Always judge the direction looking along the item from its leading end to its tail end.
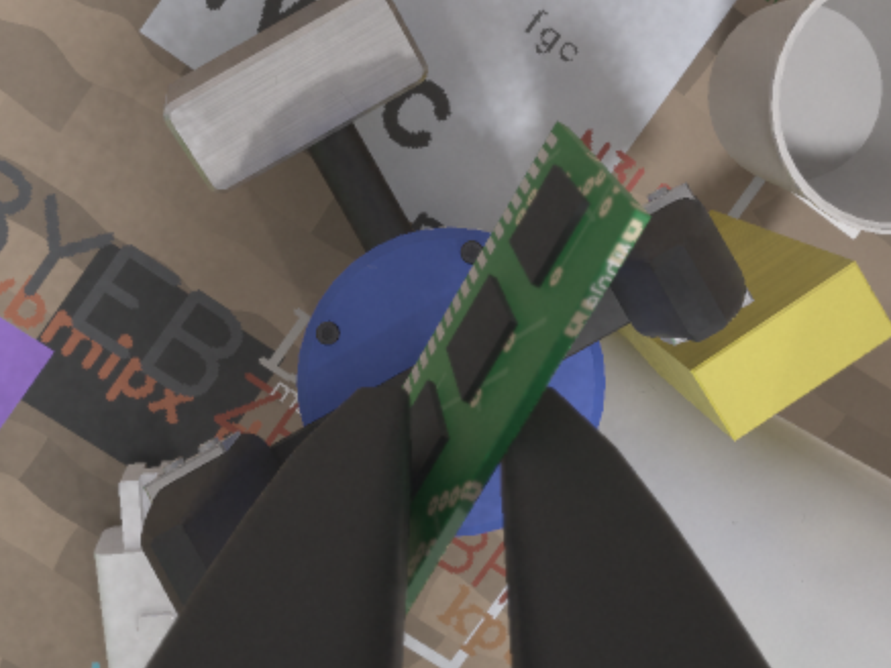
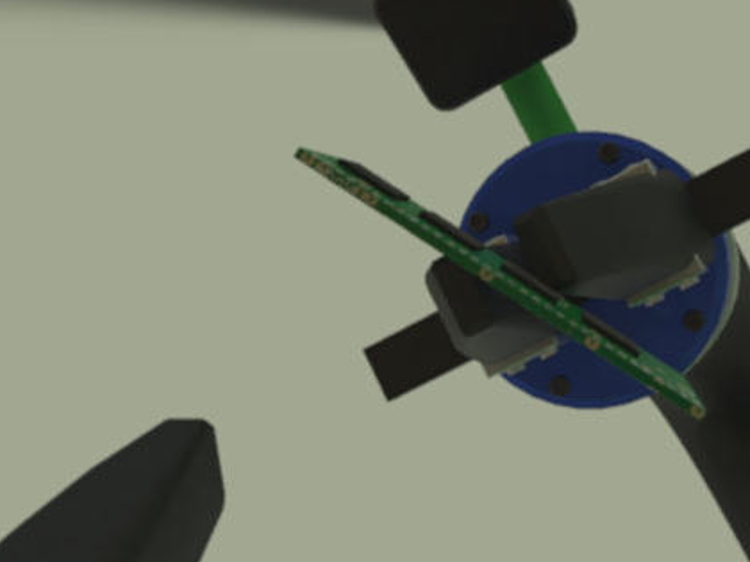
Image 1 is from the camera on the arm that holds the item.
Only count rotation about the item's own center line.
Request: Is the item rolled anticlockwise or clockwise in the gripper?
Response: Anticlockwise
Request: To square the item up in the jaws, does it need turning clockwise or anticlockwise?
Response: Clockwise
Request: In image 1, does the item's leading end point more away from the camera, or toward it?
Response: Away
